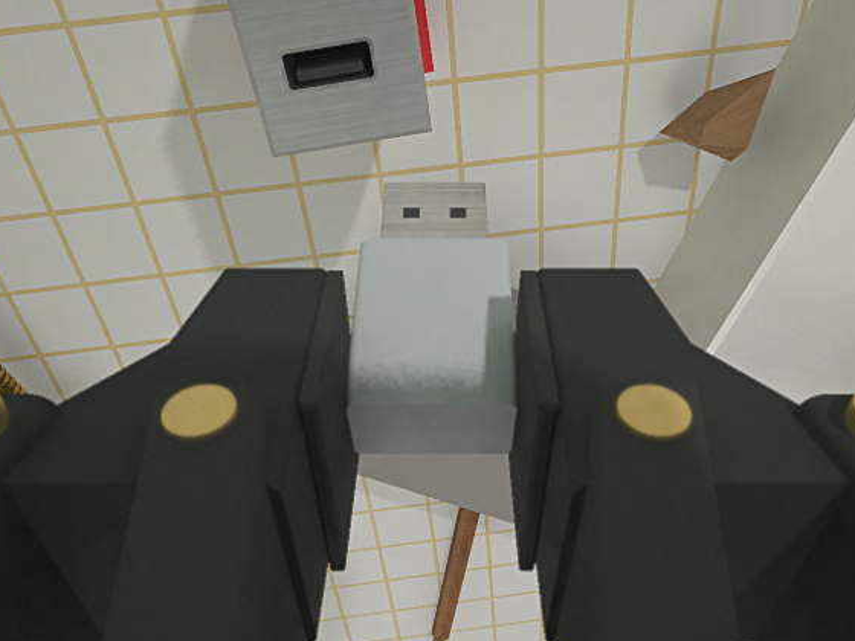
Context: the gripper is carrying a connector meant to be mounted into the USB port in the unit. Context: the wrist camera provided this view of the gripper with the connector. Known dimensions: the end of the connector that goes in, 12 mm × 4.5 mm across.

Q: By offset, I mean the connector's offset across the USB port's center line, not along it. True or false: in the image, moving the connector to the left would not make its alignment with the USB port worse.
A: True
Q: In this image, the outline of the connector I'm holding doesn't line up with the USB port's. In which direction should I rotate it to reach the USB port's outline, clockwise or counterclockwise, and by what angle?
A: Counterclockwise, 7°.
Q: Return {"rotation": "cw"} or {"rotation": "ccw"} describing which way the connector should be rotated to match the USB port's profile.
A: {"rotation": "ccw"}
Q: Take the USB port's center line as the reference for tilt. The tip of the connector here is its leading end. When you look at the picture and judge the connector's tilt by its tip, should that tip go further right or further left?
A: The tip should go further left.
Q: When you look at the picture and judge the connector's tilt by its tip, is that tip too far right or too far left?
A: The tip is too far right.
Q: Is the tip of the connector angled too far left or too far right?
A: Too far right
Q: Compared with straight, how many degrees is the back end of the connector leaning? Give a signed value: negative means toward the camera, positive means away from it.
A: +16°
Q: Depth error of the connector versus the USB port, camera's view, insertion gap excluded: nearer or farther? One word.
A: farther
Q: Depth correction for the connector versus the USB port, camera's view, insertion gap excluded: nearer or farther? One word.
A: nearer
